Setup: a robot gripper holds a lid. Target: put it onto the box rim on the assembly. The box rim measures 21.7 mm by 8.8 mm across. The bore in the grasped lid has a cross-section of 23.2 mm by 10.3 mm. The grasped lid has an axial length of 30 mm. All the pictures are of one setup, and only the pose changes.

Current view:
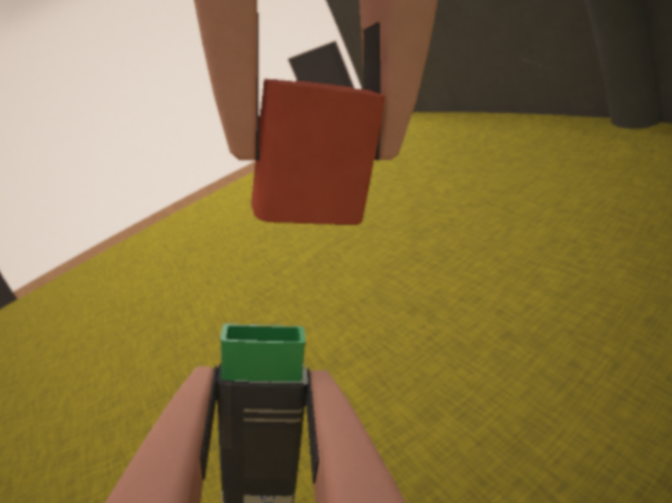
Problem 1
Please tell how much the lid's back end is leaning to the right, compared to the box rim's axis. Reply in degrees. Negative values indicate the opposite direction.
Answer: 5
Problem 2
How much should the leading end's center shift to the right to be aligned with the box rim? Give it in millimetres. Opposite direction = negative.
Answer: -9.4
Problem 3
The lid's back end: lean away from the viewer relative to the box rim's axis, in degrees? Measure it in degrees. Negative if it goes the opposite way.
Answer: -8
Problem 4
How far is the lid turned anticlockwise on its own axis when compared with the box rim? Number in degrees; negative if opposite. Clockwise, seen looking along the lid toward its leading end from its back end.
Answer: 9
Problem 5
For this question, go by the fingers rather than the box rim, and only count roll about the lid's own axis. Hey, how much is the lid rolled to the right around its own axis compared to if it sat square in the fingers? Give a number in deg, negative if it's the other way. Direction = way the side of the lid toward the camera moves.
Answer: 0
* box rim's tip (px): (263, 333)
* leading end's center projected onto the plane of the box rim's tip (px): (299, 329)

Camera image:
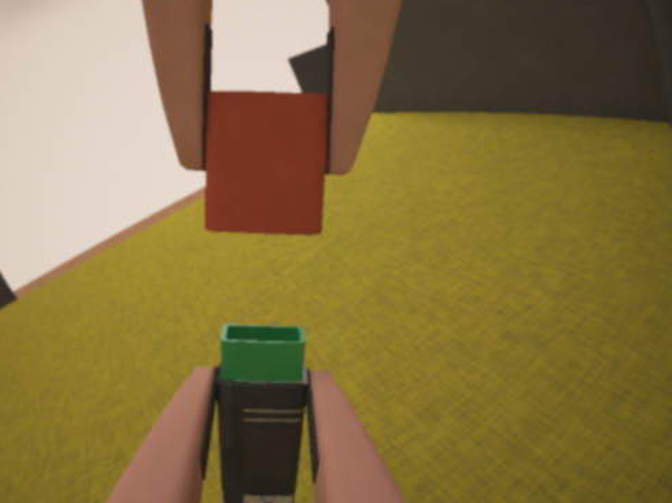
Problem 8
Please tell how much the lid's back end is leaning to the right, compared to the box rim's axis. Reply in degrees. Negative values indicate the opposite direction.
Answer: 0
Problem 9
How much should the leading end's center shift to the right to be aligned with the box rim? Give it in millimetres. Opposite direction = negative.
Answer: 0.7
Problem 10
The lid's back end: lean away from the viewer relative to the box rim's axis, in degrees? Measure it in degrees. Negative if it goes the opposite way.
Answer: 6
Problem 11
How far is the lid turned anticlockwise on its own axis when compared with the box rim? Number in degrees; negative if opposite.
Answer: 0
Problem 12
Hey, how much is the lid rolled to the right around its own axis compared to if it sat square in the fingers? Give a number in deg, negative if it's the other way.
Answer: 0
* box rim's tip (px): (263, 333)
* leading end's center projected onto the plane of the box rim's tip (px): (260, 337)

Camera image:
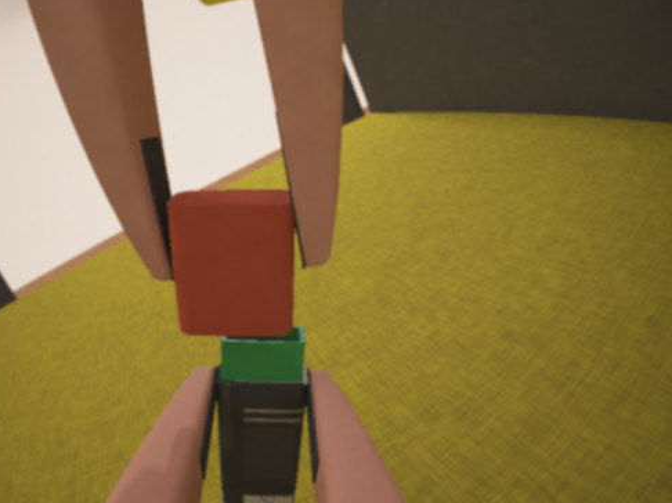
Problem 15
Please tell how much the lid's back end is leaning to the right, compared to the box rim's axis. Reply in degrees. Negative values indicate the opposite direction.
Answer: -2
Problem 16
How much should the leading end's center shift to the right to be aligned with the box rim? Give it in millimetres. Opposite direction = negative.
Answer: 6.6
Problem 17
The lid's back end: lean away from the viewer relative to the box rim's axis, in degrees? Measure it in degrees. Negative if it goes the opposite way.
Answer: -2
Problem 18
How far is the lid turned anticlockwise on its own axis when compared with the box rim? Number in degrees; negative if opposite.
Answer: 1
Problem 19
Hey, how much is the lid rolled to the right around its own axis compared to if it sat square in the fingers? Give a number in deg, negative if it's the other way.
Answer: 11
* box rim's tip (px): (263, 333)
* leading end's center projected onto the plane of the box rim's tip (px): (236, 347)

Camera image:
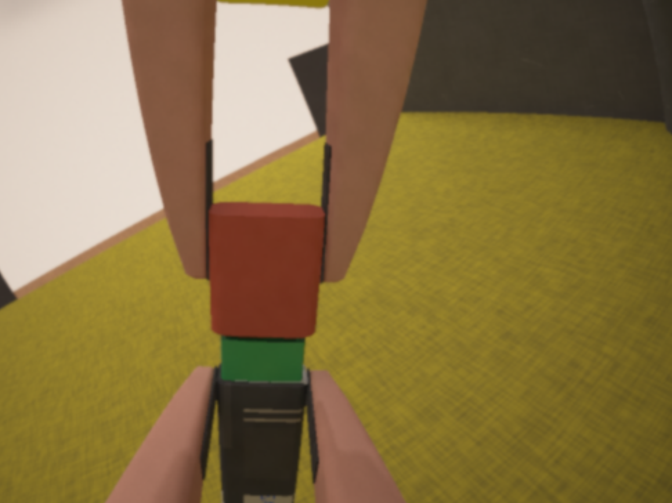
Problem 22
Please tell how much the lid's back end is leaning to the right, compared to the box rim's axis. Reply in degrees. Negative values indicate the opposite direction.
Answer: 0
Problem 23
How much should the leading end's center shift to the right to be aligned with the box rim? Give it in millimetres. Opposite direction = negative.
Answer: 0.0
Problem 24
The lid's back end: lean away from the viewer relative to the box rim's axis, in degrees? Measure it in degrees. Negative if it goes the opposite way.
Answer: 0
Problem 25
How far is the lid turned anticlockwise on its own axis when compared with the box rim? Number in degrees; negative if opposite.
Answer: 0
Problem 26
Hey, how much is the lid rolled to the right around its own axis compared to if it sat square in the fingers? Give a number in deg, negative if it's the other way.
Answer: 0
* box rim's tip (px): (263, 333)
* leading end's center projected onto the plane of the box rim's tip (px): (263, 333)

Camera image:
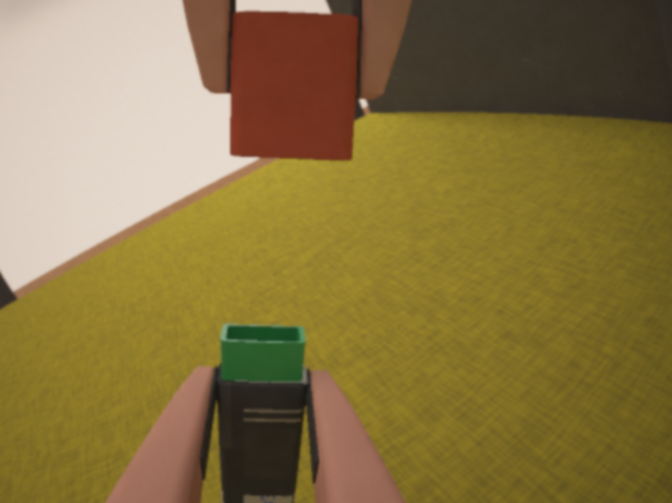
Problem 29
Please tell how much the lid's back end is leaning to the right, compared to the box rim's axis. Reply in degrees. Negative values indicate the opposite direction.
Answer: 0
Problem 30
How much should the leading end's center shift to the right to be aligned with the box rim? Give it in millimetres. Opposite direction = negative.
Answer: -4.9
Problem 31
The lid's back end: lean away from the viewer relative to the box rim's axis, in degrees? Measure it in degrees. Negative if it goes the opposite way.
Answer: 0
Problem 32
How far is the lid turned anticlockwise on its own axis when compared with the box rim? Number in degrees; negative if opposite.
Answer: -2
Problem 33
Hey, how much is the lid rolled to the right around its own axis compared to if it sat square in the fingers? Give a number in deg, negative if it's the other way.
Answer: -2
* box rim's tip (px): (263, 333)
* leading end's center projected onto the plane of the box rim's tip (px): (282, 340)

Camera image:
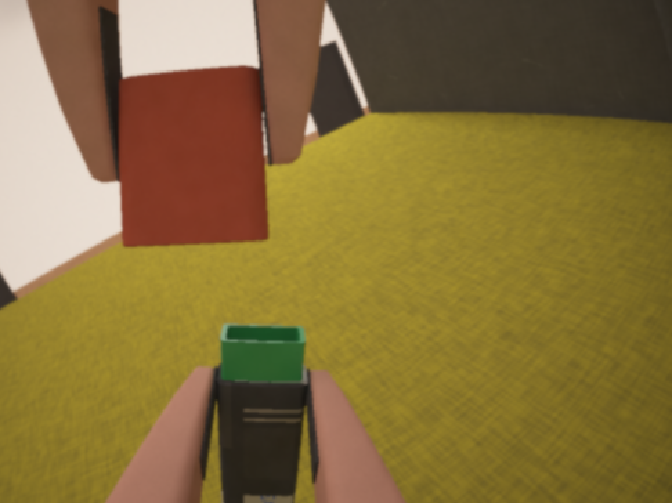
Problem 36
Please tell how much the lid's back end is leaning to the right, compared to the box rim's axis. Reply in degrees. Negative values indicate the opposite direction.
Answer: -4
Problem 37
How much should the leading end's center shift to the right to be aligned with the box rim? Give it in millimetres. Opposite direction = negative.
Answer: 14.2
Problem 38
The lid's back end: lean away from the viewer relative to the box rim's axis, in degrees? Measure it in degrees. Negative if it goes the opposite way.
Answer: 15
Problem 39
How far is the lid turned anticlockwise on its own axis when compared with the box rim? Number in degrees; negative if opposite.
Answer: 0
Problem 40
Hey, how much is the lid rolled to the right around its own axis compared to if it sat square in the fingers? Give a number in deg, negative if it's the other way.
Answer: 1
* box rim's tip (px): (263, 333)
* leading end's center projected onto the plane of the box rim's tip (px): (202, 385)

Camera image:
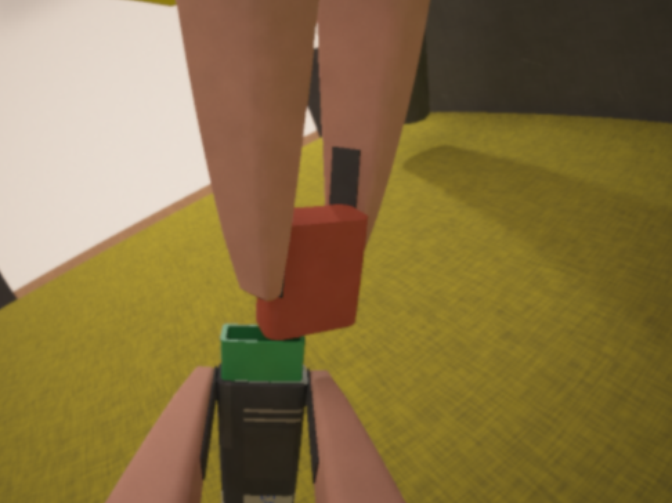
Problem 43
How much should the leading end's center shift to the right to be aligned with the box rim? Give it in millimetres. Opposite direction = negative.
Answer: -11.2
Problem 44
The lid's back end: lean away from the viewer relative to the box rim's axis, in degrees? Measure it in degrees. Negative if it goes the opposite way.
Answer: -3
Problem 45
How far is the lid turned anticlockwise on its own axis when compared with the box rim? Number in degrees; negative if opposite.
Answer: 19
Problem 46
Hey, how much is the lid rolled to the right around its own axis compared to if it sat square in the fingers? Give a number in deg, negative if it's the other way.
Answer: -26
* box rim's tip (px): (263, 333)
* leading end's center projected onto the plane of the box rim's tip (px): (306, 323)

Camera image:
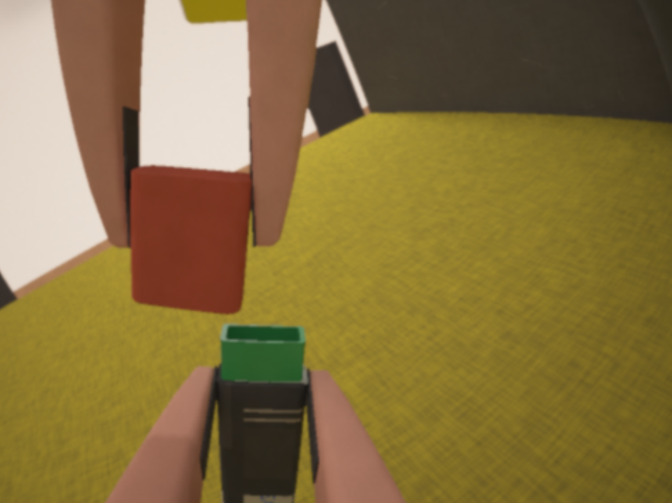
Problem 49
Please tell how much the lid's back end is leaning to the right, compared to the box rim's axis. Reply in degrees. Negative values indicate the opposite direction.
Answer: 4
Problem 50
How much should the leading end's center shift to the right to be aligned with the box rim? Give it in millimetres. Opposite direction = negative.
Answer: 18.7
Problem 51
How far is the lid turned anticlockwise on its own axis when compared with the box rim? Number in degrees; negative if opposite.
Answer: -2
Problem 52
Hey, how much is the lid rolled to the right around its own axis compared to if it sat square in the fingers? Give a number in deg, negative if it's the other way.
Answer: 2
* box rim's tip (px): (263, 333)
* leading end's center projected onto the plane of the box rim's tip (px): (190, 339)
